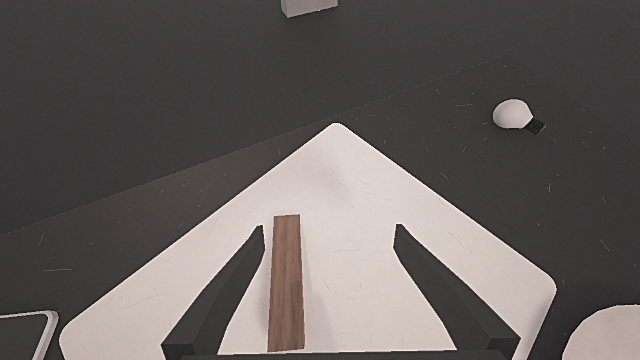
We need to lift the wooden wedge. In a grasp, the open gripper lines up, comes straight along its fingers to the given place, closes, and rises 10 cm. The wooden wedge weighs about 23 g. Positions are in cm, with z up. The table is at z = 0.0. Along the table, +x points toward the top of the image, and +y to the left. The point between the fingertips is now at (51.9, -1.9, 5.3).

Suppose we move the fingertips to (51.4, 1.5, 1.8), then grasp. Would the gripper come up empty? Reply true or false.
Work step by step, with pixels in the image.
Open fingertips: (234, 253) and (347, 252)
Their height above the table: 1.8 cm
Way in: clear.
The fingers overlap it by 0.3 cm from their tips.
Width at the pads: 2.6 cm
Once gripped, the pads press on it head-on.
Weight: about 23 g
Center of mass: (287, 289)
The pads can hold that.
Answer: false
